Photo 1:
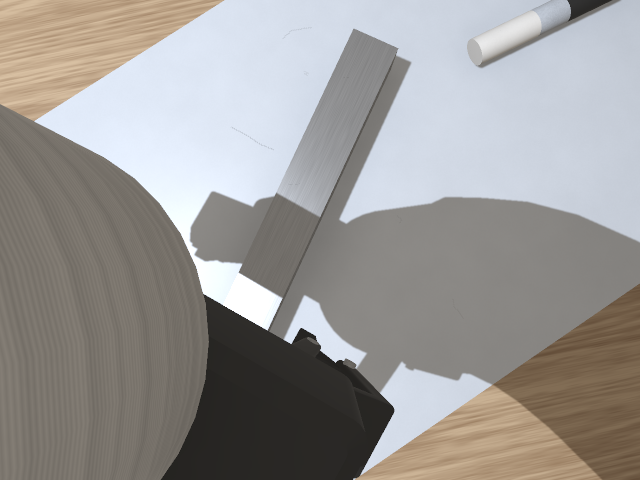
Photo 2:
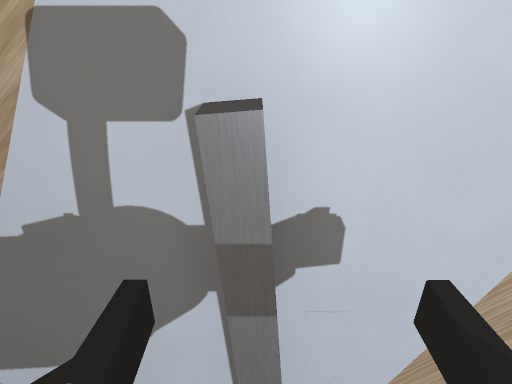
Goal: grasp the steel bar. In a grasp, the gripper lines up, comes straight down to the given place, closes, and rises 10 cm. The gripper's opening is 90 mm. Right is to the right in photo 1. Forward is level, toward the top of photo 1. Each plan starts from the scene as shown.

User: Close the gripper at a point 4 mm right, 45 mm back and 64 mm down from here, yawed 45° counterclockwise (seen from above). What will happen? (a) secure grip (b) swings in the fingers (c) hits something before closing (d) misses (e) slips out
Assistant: b

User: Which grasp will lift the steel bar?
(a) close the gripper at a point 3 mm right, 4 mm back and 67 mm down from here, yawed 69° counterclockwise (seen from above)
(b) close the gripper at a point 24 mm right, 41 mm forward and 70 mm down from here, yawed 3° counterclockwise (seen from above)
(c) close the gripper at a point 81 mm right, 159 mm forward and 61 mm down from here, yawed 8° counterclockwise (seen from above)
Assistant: (b)

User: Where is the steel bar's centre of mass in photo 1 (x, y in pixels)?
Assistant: [296, 214]

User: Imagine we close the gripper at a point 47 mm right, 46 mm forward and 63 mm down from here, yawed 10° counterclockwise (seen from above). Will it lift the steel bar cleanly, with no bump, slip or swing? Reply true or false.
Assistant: true

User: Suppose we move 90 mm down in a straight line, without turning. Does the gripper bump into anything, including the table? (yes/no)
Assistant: yes
